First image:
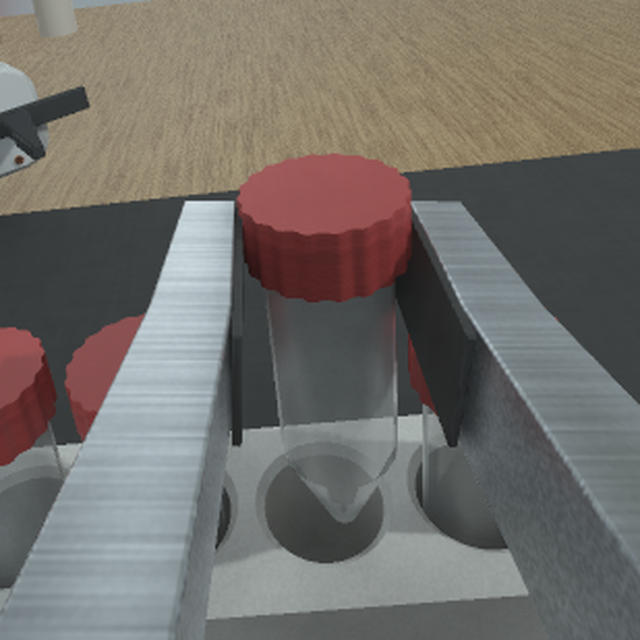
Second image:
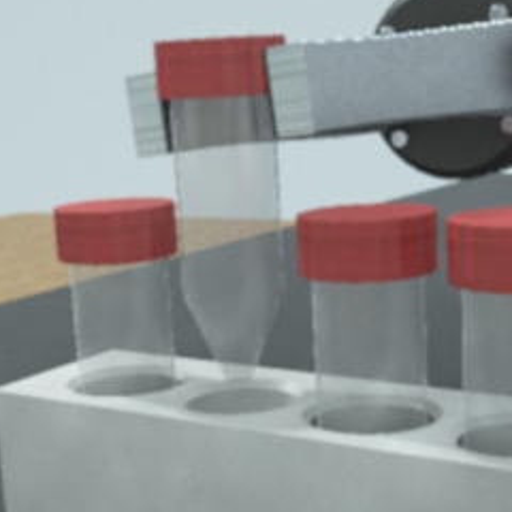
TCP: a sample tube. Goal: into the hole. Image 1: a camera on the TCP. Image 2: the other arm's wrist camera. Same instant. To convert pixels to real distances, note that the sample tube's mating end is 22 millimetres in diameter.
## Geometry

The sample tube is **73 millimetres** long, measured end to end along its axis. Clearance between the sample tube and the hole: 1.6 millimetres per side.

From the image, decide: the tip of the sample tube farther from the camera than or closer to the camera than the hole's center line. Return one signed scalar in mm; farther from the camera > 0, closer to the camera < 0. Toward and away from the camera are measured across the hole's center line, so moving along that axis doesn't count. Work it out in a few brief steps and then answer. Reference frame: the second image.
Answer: The second image: lower end at (238, 379), hole at (241, 395)
The first image: lower end at (344, 510), hole at (323, 498)
Let g be the gap along the axis, d the offset away from the second image's camera, and s the offset to the right in the second image
s ≈ -0.4 mm
In the second image it looks 3.6 mm out along the axis: 0.96 g + 0.27 d = 3.6
In the first image it looks -2.3 mm out along the axis: 0.62 g - 0.62 d - 0.49 s = -2.3
Solving: g = 2.0 mm, d = 6.1 mm
=> +6.1
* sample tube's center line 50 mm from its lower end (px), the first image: (330, 308)
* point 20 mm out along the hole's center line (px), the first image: (317, 427)
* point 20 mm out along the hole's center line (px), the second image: (236, 305)
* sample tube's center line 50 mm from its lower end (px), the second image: (225, 151)
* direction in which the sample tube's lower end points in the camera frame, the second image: [0.05, 0.97, 0.24]
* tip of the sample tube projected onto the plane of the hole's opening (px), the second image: (239, 388)
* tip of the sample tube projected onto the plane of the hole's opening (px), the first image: (344, 517)
